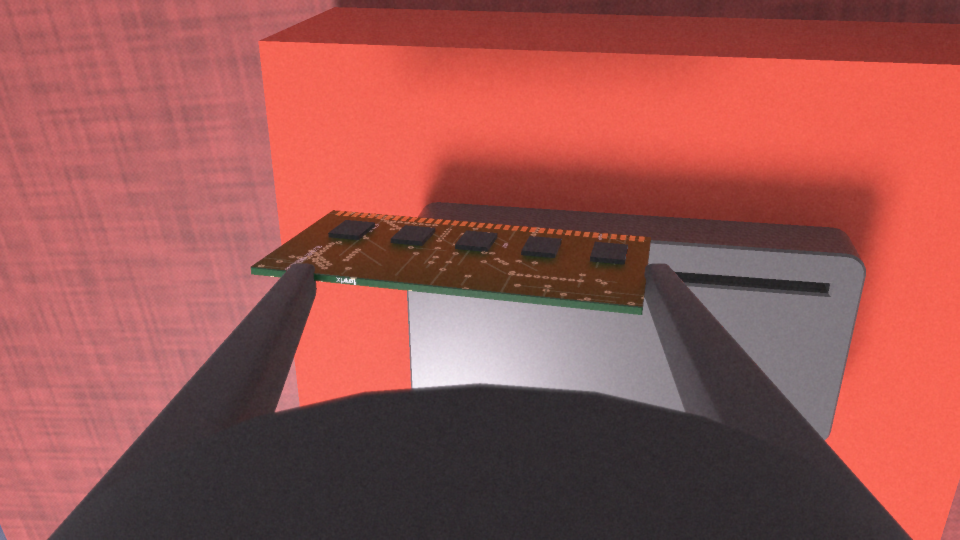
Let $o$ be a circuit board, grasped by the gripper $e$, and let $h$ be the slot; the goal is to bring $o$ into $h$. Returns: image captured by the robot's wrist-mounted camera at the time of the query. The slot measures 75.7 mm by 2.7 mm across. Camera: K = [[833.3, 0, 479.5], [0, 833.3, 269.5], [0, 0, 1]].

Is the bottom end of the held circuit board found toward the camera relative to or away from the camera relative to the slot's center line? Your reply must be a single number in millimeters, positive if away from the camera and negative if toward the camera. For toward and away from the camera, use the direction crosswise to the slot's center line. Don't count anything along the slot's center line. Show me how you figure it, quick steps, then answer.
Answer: Leading end at [485, 226], slot at [669, 277]
Gap along the axis ≈ 16.6 mm
Pushed straight in, it lands at [497, 200]
Its miss has a component of 48.9 px toward the camera
Scale that way ≈ 3.71 px/mm
Offset = 48.9 / 3.71 = 13.2 mm
So: -13.2
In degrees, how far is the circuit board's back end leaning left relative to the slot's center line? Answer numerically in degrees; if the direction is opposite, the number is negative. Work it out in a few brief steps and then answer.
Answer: Leading end at [485, 226]
30 mm back along its center line: [452, 269]
If it were straight, that would be at [460, 283]
The difference has a component of 8.9 px left
At about 5.02 px/mm, that's 8.9 / 5.02 = 1.8 mm
Its back end leans asin(1.8 / 30) = 3° that way, so its leading end points right
So: 3
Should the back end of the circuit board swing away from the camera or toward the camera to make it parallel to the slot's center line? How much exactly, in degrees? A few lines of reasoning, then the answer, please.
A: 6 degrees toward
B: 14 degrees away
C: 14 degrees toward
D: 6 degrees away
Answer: Leading end at [485, 226]
30 mm back along its center line: [452, 269]
If it were straight, that would be at [460, 283]
The difference has a component of 12.9 px toward the camera
At about 4.51 px/mm, that's 12.9 / 4.51 = 2.9 mm
Its back end leans asin(2.9 / 30) = 6° that way, so its leading end points away from the camera
So: D
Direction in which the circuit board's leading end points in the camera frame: [0.22, -0.33, 0.92]
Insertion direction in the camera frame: [0.18, -0.43, 0.89]
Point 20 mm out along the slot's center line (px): [671, 315]
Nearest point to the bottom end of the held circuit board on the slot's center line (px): [671, 308]
